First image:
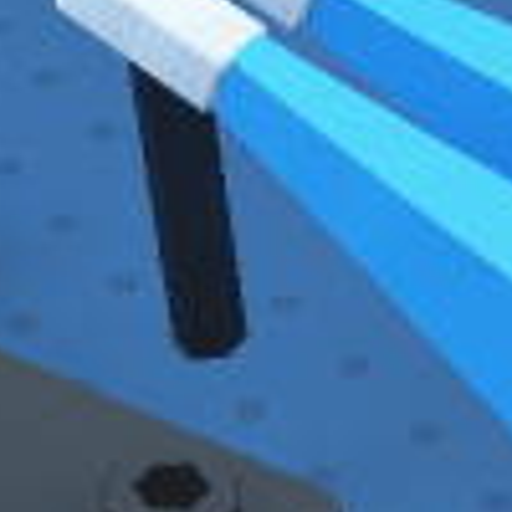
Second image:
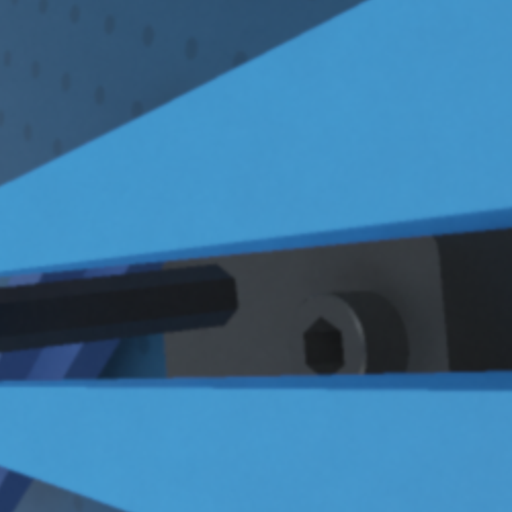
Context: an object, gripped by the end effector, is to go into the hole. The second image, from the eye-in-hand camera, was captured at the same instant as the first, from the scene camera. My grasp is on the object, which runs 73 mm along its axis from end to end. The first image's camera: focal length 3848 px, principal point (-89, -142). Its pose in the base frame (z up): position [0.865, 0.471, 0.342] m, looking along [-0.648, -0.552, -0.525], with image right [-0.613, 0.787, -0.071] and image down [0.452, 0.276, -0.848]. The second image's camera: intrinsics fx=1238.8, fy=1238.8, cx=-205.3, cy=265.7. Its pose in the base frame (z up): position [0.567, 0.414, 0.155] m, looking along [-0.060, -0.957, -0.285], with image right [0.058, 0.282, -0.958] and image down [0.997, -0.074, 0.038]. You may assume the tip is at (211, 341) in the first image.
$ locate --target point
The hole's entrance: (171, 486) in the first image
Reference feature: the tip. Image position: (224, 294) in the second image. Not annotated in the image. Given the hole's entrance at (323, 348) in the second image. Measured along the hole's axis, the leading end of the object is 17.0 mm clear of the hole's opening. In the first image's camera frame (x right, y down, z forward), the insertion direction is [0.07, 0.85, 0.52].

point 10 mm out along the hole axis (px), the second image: (267, 352)
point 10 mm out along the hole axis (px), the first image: (168, 424)
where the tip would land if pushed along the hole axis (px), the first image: (215, 447)
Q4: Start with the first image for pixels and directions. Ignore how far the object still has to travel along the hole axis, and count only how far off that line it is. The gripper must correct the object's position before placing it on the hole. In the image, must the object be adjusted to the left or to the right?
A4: To the left
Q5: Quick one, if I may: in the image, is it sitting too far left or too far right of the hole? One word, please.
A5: right
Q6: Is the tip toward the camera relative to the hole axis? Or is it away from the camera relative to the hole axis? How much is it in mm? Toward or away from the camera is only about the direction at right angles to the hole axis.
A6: 7 mm away
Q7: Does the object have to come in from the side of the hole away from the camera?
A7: Yes
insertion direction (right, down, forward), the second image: [0.96, -0.04, 0.29]
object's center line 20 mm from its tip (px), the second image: (99, 308)
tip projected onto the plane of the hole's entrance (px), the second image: (320, 289)
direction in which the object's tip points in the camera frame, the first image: [0.16, 0.84, 0.52]
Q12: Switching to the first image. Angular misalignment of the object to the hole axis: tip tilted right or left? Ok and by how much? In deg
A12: 5° right
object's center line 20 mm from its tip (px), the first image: (190, 211)
